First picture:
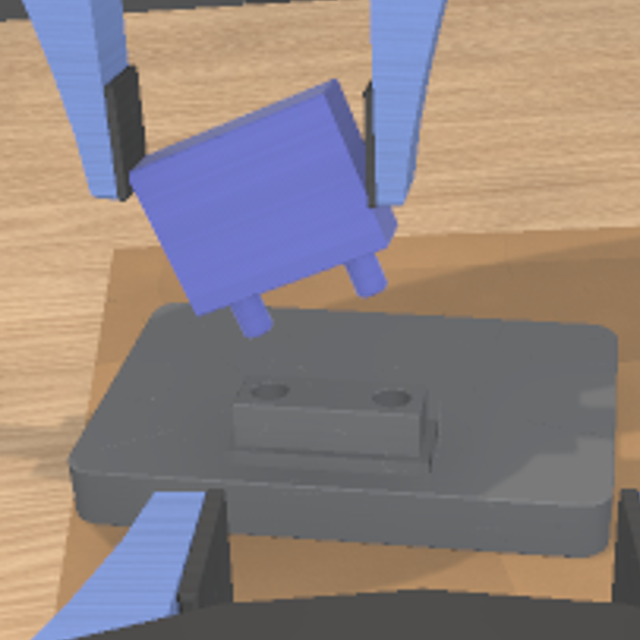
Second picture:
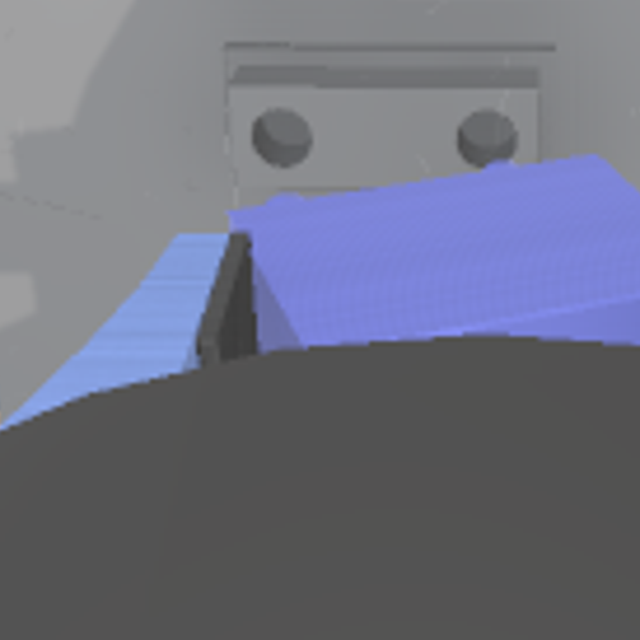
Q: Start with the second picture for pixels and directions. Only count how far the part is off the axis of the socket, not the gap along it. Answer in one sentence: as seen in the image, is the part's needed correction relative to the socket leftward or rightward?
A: Its needed correction is leftward.
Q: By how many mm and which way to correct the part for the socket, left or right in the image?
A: 3 mm left
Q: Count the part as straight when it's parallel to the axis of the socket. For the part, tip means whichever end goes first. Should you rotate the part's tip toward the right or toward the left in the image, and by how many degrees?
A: Toward the right, 24°
